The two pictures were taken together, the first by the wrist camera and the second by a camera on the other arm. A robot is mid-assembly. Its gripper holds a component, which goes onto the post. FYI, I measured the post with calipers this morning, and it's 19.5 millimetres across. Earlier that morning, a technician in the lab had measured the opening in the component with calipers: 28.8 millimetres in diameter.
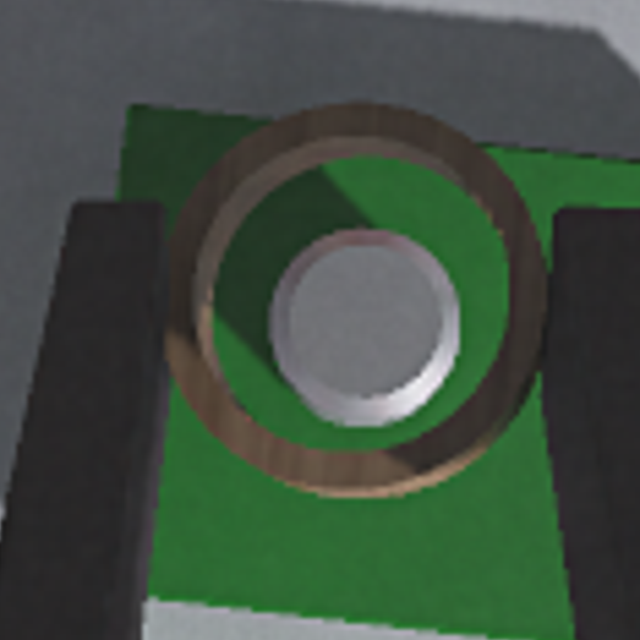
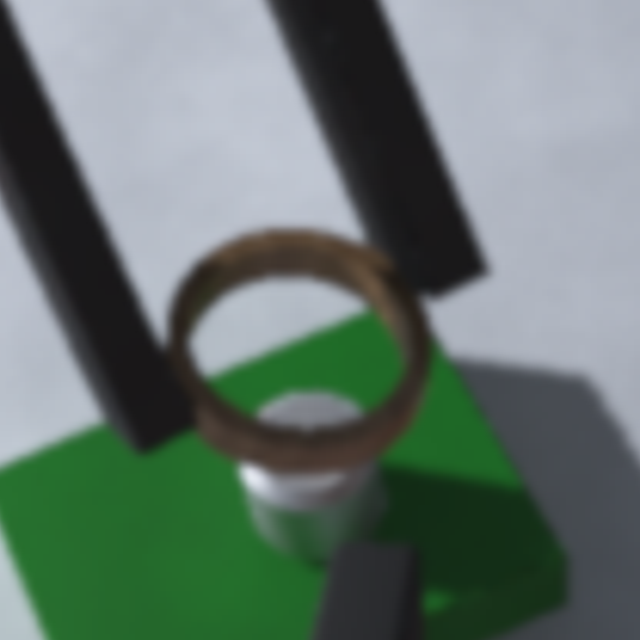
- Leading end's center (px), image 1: (362, 306)
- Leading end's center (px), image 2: (295, 365)
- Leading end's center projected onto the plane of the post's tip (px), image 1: (358, 326)
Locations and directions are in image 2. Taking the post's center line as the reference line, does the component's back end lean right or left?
Right
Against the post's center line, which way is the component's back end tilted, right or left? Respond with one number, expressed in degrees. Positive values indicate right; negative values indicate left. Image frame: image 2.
11
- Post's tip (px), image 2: (306, 442)
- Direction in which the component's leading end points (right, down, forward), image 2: [-0.21, 0.56, 0.80]
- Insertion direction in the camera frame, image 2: [-0.02, 0.55, 0.84]
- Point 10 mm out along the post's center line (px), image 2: (299, 404)
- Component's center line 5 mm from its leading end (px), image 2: (299, 343)
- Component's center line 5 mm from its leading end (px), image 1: (353, 295)
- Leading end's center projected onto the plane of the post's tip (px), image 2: (309, 437)
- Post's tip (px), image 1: (365, 320)
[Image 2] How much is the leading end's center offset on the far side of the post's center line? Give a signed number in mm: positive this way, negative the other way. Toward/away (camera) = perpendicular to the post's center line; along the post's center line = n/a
0.8
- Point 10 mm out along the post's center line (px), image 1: (368, 310)
